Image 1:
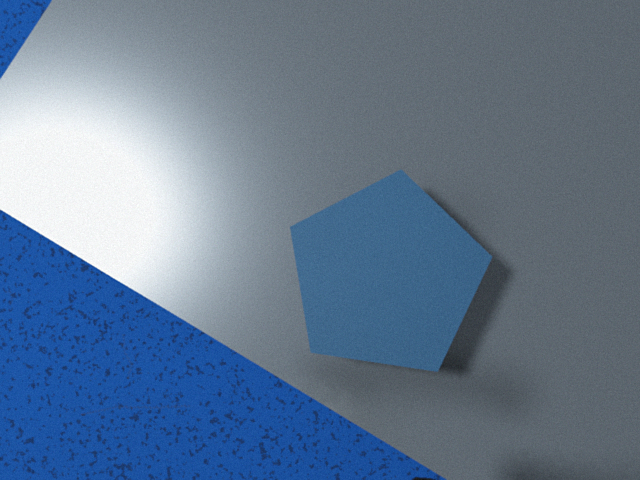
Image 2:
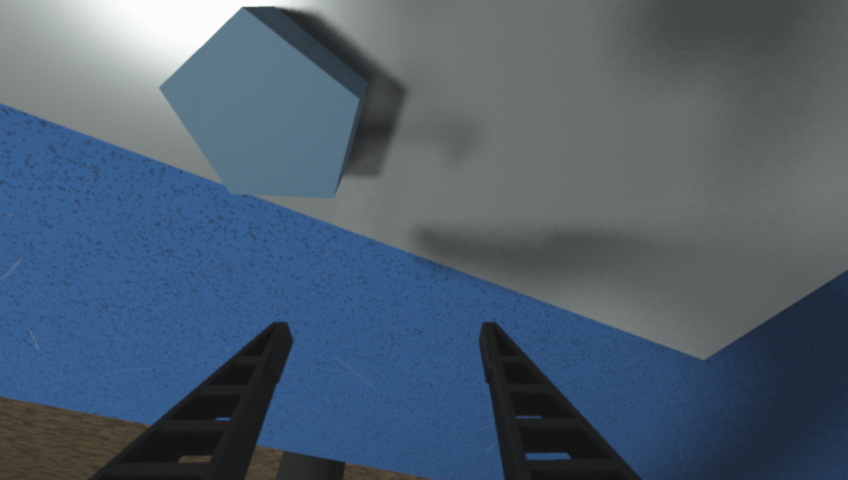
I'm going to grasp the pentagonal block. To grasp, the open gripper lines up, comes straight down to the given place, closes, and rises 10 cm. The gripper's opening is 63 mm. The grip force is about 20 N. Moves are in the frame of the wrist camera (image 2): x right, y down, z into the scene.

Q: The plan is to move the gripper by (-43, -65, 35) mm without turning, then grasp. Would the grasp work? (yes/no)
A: yes

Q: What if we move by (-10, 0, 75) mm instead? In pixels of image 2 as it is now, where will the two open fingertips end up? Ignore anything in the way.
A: (326, 294) and (439, 294)

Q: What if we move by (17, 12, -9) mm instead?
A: (335, 378) and (540, 378)

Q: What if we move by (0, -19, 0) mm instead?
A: (290, 275) and (479, 276)

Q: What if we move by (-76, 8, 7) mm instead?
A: (82, 349) and (263, 349)

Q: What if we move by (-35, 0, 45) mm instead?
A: (255, 305) and (390, 305)

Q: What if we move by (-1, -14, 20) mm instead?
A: (307, 281) and (468, 282)
